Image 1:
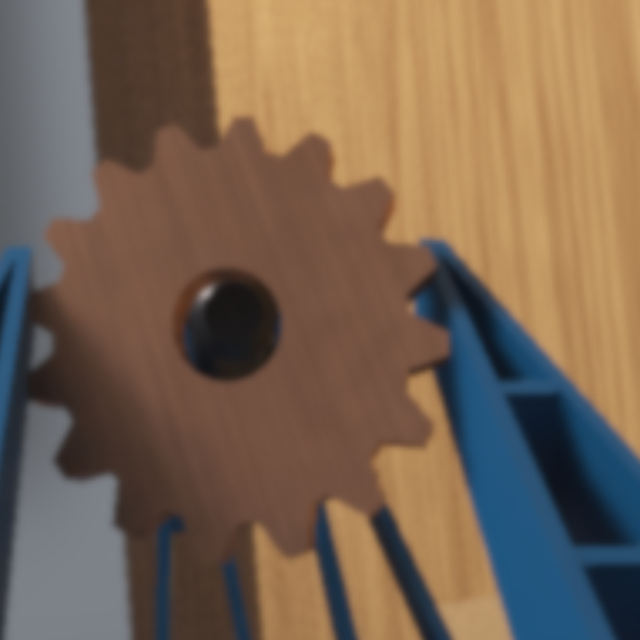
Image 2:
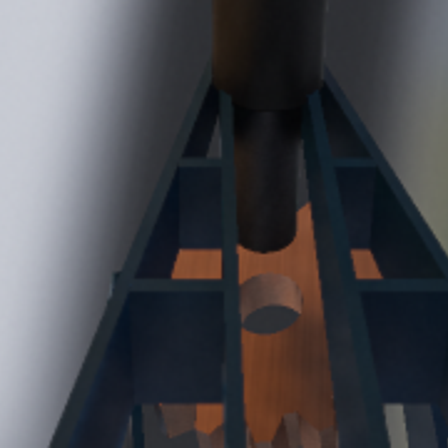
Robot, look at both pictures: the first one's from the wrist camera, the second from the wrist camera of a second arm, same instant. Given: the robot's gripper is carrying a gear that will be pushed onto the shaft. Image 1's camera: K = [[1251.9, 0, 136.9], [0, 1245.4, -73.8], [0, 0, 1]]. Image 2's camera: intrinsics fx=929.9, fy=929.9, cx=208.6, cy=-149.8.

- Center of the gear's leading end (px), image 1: [236, 333]
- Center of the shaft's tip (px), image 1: [233, 311]
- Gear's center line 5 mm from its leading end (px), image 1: [230, 327]
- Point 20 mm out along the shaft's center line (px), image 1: [236, 283]
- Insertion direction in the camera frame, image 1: [0.05, 0.44, 0.90]
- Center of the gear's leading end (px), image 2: [267, 302]
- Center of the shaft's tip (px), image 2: [262, 236]
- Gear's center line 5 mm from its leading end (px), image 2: [270, 323]
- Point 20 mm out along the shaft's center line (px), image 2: [260, 322]
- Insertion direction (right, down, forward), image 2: [0.00, -0.93, -0.36]
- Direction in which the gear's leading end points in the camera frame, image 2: [-0.16, -0.91, -0.39]
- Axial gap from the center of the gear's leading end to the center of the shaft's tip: 10.7 mm
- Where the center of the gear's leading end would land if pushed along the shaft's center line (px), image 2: [268, 254]
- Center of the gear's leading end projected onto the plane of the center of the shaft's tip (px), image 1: [234, 346]

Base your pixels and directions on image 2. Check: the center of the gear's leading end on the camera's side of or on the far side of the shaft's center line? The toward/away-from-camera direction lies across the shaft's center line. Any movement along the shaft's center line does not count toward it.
Camera's side

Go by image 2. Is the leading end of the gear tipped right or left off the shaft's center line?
Left

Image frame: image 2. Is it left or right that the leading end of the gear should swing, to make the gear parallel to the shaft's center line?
Right

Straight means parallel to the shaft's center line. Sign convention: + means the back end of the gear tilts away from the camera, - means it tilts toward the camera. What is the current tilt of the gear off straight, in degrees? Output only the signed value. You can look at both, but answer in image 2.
+3

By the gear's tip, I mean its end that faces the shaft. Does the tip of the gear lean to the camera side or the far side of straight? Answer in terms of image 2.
It leans to the camera side, by 3°.

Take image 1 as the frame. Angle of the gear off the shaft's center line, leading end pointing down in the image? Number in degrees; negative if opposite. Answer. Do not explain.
0
